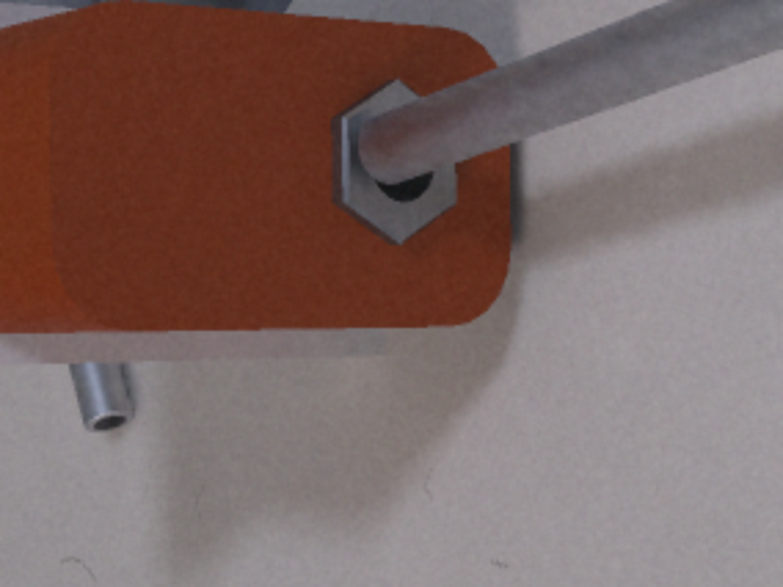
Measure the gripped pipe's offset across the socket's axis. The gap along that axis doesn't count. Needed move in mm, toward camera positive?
-2 mm

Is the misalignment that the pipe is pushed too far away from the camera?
No

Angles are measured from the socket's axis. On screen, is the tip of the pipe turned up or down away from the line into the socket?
down

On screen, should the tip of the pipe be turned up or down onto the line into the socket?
up

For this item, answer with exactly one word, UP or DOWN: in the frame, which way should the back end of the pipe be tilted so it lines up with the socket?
DOWN

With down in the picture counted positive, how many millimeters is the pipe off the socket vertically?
-1 mm

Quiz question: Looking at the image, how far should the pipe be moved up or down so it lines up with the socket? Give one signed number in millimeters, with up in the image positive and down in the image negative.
-1 mm

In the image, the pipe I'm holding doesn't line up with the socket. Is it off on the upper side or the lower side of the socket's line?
upper

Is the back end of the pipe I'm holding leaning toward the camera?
No.

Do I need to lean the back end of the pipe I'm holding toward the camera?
Yes.

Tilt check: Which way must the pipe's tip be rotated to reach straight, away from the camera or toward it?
The tip must be rotated 2.3° away from the camera.
